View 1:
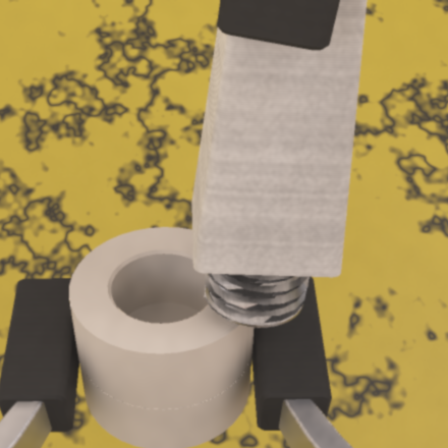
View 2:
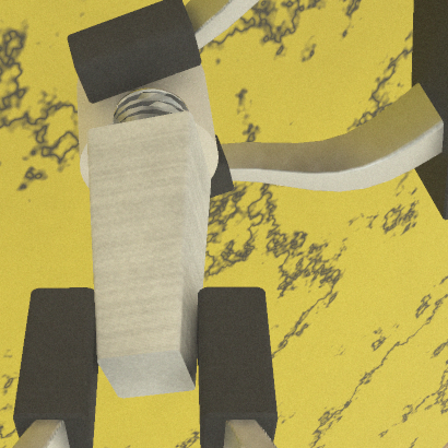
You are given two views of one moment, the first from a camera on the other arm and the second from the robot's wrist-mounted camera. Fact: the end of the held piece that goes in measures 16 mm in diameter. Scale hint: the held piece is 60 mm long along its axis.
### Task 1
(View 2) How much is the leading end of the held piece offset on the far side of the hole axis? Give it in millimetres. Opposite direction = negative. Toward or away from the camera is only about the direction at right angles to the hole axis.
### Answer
-14.9
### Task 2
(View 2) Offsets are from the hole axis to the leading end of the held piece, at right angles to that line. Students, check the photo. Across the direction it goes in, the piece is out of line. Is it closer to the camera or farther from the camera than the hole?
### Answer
Closer
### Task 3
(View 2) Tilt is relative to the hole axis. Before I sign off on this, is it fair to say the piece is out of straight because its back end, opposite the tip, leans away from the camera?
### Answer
No
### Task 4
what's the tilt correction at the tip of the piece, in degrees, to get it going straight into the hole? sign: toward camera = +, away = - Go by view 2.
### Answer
+2°
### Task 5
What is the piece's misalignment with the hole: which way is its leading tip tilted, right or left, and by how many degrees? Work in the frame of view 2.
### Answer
Right, 5 degrees
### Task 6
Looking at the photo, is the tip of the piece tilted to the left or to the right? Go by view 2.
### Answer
To the right.
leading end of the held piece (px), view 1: (253, 297)
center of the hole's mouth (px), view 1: (162, 284)
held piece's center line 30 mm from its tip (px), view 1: (275, 120)
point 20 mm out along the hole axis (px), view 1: (157, 181)
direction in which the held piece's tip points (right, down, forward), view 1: [-0.02, 0.80, 0.60]
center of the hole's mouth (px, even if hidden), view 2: (149, 164)
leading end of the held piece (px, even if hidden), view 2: (151, 116)
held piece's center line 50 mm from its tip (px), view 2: (148, 322)
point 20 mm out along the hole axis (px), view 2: (156, 236)
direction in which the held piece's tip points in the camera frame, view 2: [0.01, -0.82, 0.58]
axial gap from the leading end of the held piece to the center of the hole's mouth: 0.8 mm
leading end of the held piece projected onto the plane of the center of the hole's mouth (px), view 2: (151, 113)
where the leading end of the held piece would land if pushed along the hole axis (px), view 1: (253, 300)
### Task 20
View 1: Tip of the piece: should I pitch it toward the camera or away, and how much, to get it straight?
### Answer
Away, 5°
